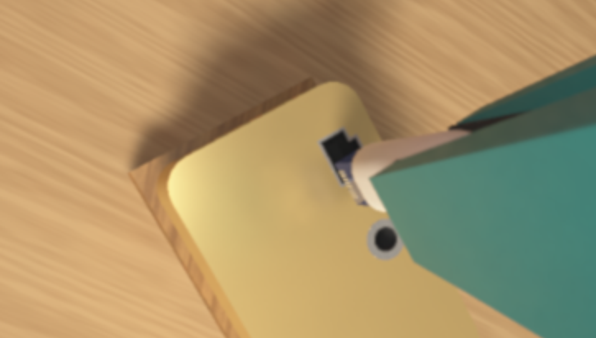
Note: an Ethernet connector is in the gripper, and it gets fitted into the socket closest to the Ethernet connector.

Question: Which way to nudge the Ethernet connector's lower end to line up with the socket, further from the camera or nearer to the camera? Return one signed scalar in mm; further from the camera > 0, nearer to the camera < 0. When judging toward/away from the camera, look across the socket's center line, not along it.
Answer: -0.5

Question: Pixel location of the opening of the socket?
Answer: (342, 156)

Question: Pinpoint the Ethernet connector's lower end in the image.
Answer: (356, 177)

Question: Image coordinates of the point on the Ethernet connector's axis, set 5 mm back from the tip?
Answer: (363, 177)

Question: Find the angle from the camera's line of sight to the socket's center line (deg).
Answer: 20.8

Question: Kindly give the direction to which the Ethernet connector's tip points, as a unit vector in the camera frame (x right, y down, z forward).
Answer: [-0.34, -0.01, 0.94]

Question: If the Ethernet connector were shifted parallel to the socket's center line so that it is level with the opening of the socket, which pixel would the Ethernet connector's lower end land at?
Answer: (346, 178)
